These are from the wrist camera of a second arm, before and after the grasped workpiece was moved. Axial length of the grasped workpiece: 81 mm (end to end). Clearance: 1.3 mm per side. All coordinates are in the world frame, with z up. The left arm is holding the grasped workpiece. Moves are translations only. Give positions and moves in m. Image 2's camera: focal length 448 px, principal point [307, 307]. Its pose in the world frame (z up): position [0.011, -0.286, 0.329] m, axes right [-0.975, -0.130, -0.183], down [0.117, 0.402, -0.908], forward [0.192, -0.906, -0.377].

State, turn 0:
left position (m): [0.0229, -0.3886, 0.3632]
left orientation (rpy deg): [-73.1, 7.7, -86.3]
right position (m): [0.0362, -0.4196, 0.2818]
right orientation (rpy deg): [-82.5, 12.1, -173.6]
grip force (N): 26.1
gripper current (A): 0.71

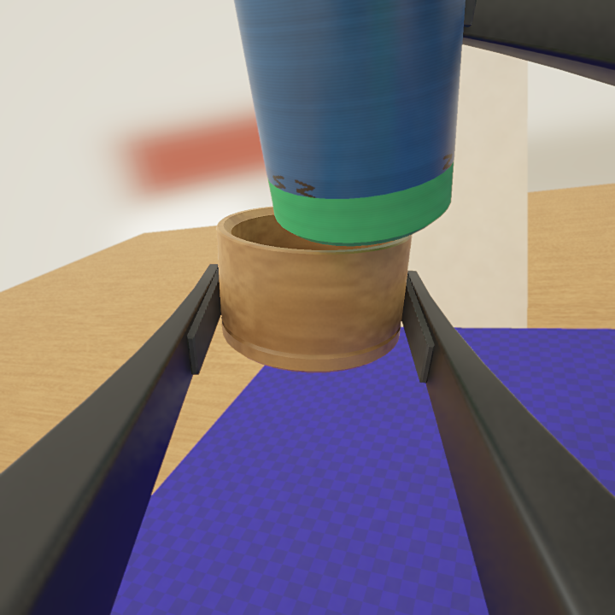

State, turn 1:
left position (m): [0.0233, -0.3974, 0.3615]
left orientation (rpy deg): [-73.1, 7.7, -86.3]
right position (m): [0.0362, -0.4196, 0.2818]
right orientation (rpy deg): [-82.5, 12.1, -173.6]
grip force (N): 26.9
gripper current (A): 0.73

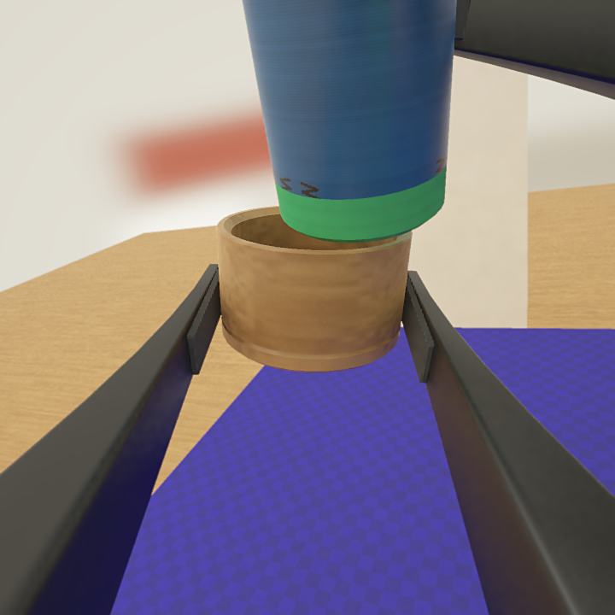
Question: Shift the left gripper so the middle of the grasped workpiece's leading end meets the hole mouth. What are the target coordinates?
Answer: [0.0369, -0.3973, 0.3587]
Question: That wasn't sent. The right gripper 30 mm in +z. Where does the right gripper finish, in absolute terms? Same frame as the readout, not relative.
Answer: [0.0362, -0.4196, 0.3118]
